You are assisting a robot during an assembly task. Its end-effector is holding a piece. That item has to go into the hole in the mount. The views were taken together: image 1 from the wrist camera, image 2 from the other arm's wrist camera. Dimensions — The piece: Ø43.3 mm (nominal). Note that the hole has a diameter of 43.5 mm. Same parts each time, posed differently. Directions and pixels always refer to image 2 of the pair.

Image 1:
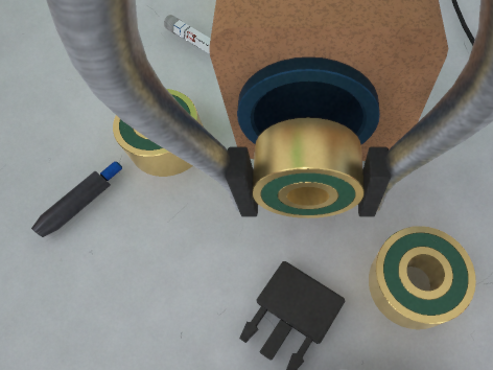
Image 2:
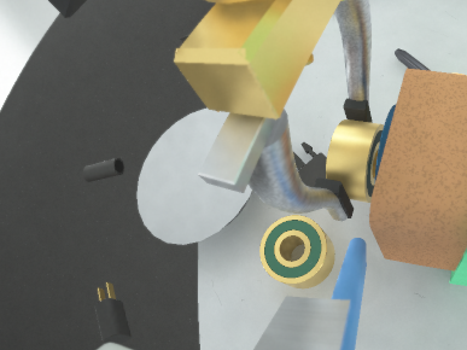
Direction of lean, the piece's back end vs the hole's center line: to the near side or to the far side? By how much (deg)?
0 deg

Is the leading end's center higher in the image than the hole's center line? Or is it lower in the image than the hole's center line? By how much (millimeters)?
3.9 mm lower

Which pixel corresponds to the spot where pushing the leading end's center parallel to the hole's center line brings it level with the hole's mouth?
[390, 165]

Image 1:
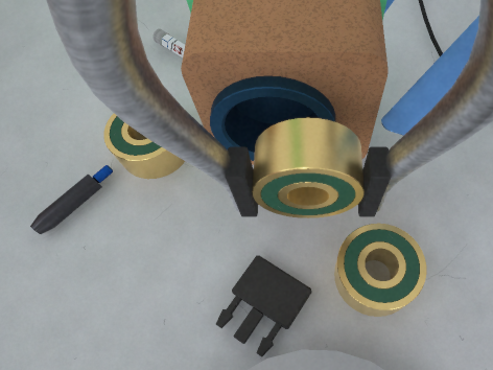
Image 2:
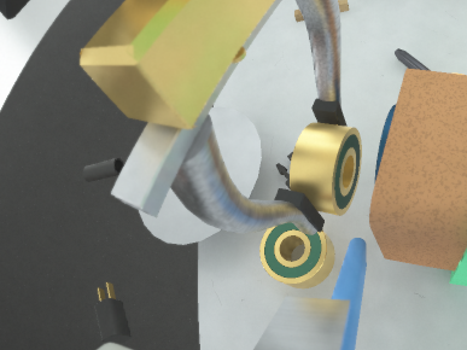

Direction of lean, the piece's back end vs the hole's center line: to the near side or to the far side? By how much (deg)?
0 deg

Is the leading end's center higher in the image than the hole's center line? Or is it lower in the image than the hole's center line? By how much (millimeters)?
10.0 mm lower

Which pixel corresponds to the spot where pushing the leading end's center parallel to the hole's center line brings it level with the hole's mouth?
[380, 177]

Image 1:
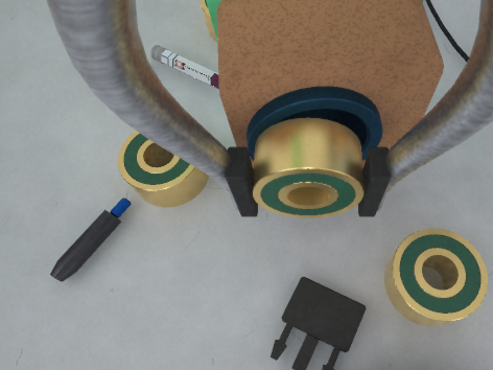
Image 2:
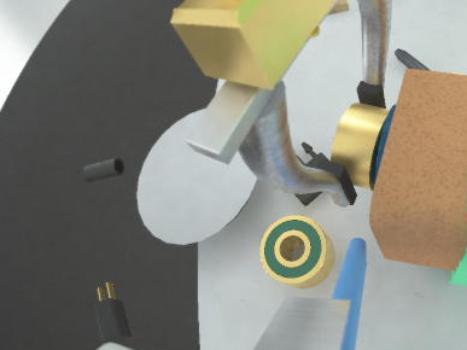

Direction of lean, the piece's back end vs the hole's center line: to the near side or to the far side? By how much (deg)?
3 deg to the far side

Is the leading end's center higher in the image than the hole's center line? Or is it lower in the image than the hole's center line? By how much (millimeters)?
3.2 mm higher

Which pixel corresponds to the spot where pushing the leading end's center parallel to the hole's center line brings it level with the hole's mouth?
[390, 152]

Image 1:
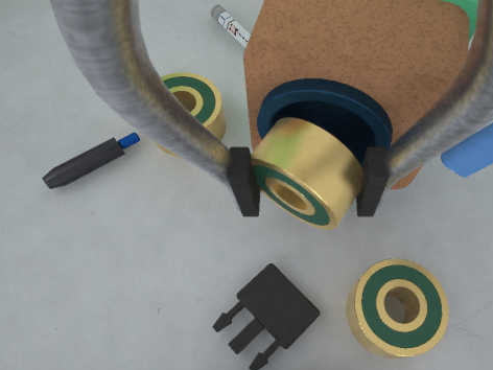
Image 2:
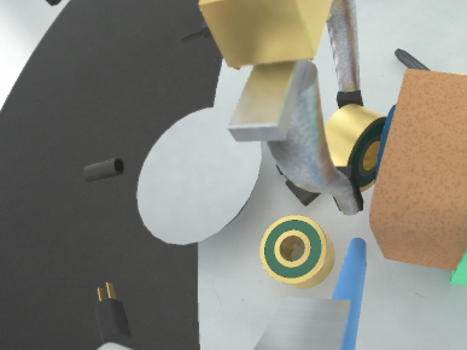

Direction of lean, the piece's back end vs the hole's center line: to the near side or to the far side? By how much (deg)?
15 deg to the far side

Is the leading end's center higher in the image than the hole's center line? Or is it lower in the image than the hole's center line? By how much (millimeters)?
0.1 mm lower

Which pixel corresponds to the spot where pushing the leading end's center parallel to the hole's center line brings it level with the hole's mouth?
[388, 158]

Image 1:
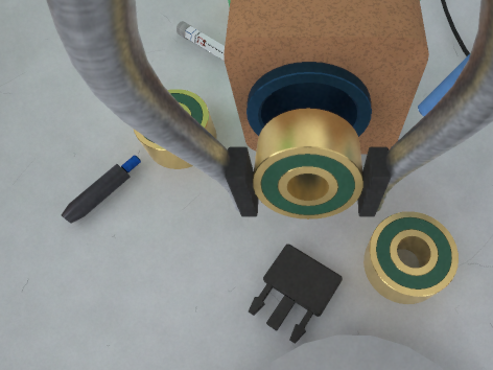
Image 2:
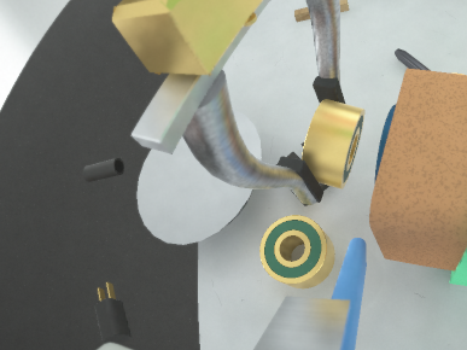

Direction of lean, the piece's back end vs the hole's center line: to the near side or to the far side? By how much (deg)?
11 deg to the near side

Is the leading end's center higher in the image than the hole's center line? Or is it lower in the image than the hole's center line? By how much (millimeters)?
1.8 mm higher

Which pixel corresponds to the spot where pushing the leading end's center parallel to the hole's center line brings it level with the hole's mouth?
[388, 154]
